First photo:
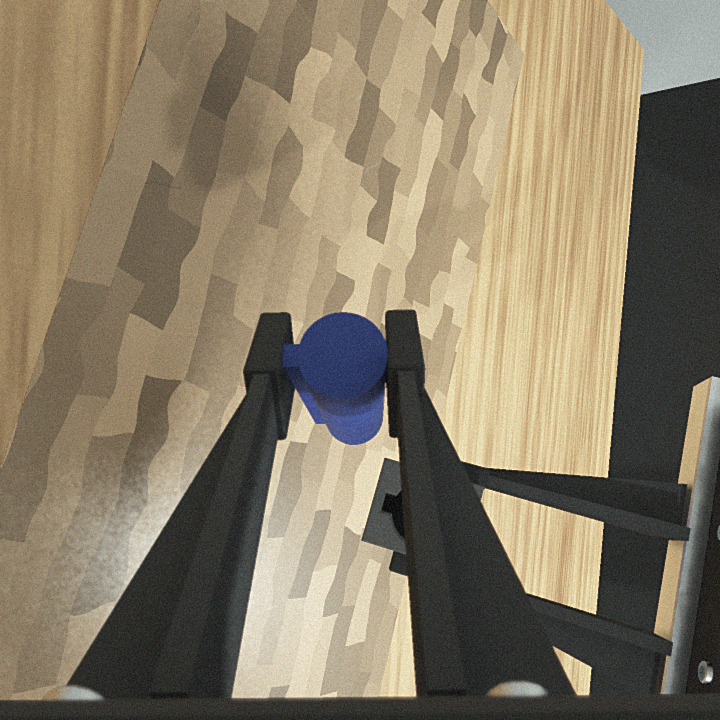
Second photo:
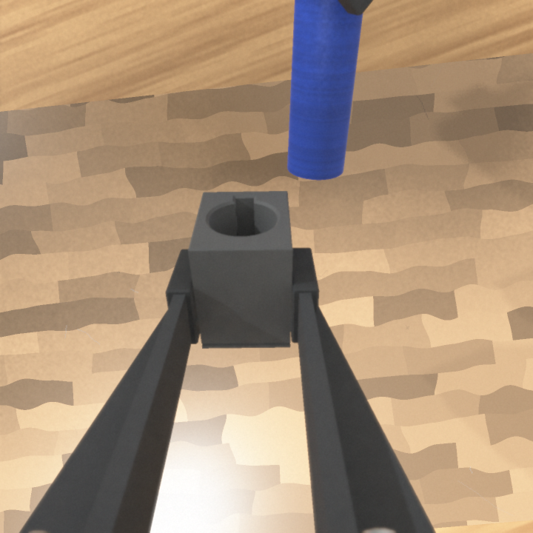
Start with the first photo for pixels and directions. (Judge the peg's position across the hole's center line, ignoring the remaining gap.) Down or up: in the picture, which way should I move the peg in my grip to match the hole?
down
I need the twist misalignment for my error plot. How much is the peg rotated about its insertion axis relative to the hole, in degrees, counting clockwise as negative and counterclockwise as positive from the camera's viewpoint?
17°
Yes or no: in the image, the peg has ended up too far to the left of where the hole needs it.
Yes
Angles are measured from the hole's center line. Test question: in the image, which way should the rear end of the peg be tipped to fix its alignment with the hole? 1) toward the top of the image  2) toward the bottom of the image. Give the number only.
2
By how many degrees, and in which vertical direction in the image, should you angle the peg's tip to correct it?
2° up
